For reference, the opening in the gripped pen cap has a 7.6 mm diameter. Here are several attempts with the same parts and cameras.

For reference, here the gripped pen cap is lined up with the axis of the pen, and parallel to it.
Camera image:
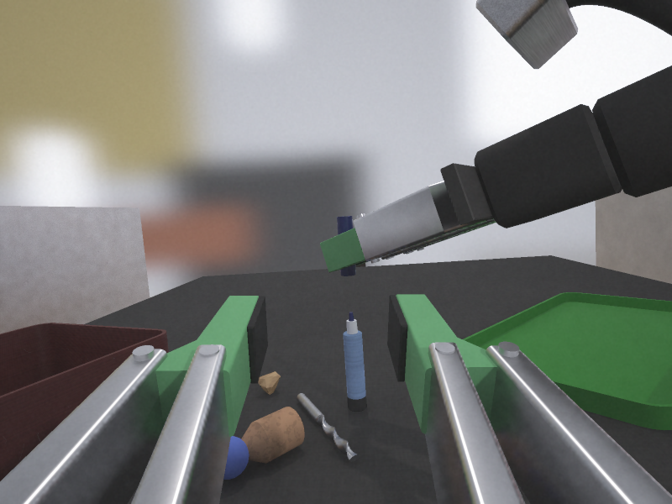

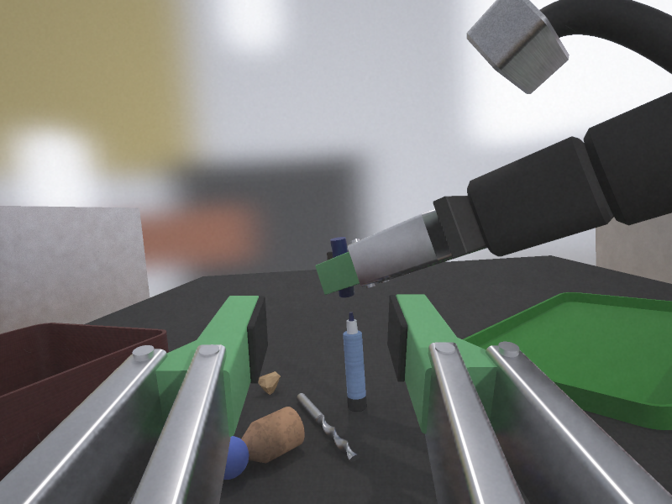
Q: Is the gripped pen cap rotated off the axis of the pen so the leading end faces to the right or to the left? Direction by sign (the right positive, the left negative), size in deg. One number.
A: +5.0
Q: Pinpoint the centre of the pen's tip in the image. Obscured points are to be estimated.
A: (350, 312)
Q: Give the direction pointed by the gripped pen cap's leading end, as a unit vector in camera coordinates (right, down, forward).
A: [0.16, 0.97, 0.20]

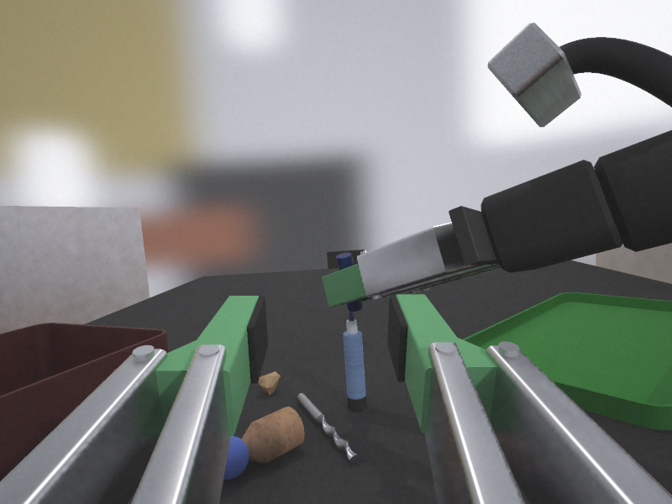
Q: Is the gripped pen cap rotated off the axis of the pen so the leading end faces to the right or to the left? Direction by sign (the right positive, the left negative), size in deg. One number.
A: +8.1
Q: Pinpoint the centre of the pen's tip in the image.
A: (350, 312)
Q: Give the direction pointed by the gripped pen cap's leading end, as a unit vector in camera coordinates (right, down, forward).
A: [0.21, 0.93, 0.30]

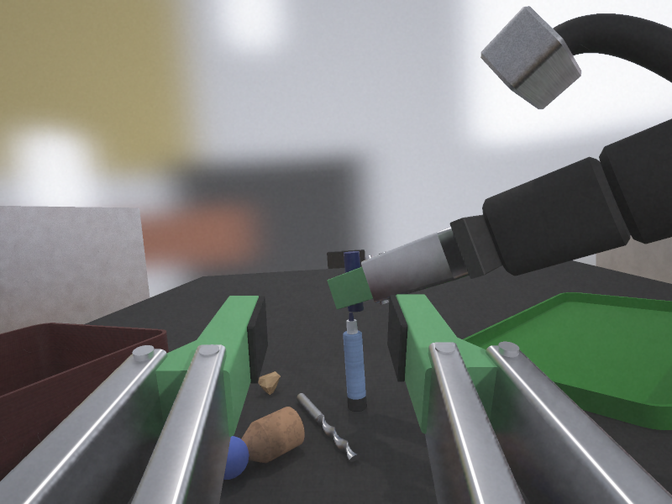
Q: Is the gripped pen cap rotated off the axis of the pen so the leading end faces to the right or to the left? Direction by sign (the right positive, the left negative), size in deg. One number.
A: +0.6
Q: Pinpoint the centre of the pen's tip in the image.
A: (350, 312)
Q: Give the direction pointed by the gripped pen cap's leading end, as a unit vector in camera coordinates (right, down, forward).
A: [0.08, 0.99, 0.09]

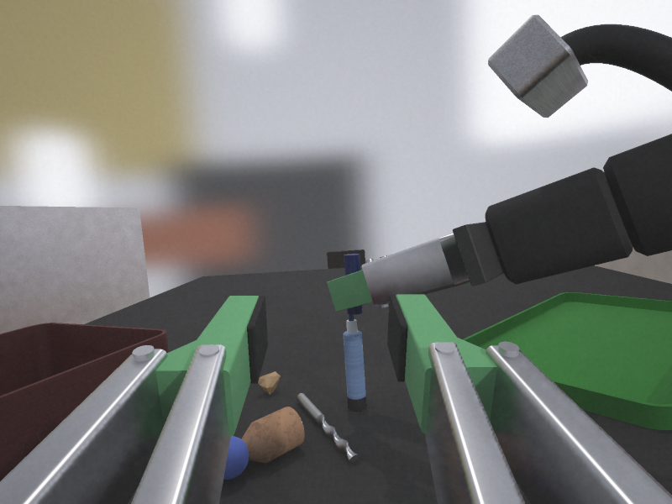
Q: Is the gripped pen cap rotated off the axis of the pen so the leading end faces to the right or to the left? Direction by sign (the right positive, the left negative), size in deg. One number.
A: -0.6
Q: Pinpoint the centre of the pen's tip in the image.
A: (350, 312)
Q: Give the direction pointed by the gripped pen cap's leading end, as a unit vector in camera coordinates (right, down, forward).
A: [0.06, 0.99, 0.08]

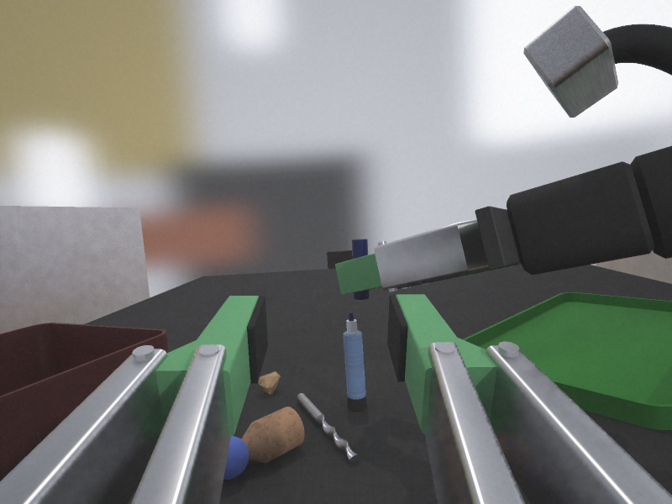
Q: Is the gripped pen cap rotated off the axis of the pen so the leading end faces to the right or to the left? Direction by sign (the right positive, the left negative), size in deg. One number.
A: -2.2
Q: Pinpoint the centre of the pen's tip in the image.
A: (350, 312)
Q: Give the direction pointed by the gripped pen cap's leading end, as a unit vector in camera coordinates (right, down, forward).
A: [0.03, 1.00, 0.08]

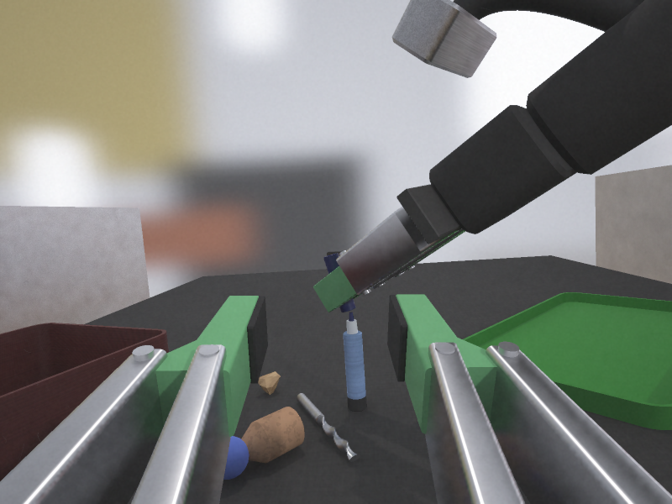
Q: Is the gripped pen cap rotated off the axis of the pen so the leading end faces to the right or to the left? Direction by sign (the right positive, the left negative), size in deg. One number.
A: +14.3
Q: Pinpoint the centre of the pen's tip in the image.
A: (350, 312)
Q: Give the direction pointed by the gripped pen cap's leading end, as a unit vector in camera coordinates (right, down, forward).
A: [0.31, 0.95, 0.02]
